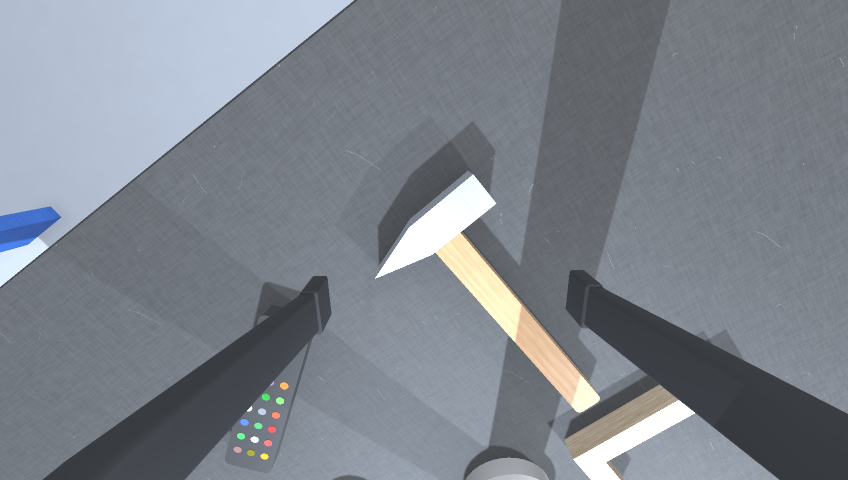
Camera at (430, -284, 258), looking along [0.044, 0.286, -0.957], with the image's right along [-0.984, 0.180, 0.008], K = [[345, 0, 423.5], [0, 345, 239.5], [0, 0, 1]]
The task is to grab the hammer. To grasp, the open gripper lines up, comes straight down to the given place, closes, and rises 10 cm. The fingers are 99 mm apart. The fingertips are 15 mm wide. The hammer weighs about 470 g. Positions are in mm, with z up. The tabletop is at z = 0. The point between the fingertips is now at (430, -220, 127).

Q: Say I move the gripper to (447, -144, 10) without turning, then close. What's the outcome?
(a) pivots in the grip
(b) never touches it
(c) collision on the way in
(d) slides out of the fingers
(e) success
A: c
